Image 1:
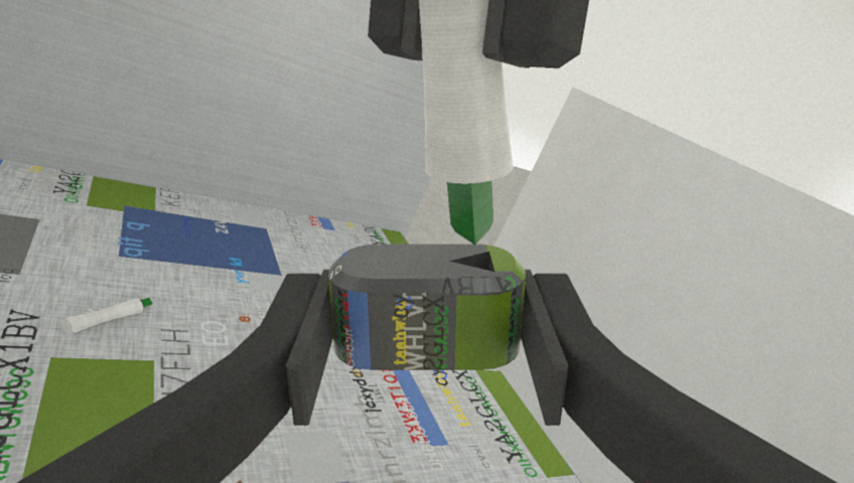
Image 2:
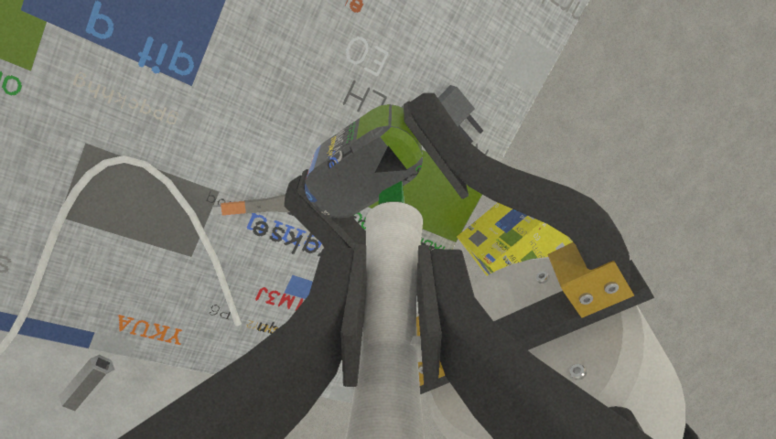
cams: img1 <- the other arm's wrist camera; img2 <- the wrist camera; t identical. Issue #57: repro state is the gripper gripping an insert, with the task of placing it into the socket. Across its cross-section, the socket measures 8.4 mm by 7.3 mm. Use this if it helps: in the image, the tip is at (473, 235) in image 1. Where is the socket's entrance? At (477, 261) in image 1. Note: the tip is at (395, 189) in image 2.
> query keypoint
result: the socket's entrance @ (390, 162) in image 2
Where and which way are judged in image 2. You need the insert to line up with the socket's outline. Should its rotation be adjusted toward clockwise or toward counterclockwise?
It should be adjusted toward counterclockwise.
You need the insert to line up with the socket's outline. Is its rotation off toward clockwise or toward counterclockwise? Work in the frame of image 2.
It's off toward clockwise.
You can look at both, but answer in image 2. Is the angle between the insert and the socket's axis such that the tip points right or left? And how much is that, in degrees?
1° right
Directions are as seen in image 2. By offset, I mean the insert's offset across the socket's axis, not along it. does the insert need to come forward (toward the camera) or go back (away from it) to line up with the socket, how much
forward, 4 mm
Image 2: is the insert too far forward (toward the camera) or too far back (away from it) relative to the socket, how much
too far back, 4 mm
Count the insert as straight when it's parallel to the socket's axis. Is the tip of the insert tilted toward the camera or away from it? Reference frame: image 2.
toward
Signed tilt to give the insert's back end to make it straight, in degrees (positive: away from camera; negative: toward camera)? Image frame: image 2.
-8°
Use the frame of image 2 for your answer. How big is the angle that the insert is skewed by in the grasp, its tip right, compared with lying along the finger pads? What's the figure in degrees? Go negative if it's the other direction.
1
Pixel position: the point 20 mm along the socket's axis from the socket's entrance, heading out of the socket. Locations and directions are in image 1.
(482, 141)
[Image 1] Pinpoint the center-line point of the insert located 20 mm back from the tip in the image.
(465, 107)
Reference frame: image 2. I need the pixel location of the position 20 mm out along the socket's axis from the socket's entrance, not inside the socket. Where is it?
(388, 206)
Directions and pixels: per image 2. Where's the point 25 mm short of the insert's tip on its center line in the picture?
(392, 267)
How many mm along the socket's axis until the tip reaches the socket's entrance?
6 mm
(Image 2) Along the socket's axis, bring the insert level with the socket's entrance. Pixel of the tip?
(395, 177)
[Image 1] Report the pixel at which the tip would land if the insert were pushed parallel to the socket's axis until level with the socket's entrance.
(472, 271)
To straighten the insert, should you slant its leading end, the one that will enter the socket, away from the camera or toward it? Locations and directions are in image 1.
toward
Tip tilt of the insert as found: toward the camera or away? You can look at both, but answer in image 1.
As found, the tip is tilted 7° away from the camera.
